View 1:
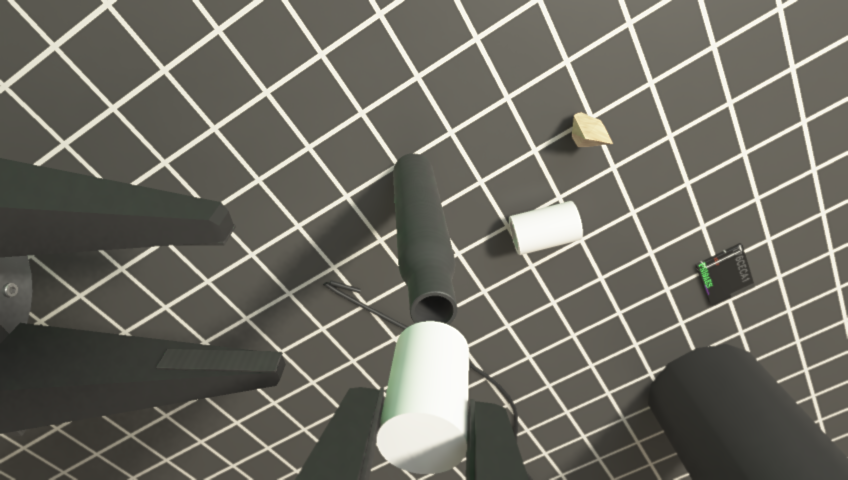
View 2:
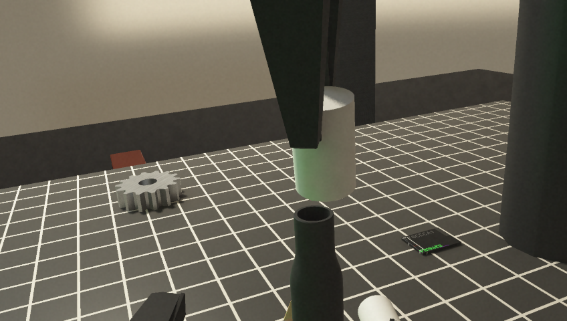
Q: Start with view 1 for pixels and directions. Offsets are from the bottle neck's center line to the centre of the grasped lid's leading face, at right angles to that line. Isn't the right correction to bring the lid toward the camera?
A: Yes
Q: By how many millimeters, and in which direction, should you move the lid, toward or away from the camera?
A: 4 mm toward the camera
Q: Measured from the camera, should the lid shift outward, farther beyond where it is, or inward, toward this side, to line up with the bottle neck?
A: Inward
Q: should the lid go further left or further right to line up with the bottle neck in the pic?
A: further right
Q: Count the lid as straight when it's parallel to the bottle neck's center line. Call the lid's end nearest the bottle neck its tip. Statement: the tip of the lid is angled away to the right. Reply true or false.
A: true
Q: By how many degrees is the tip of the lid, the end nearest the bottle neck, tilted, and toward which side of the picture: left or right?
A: 9° to the right
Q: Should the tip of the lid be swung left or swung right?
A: It should be swung left.
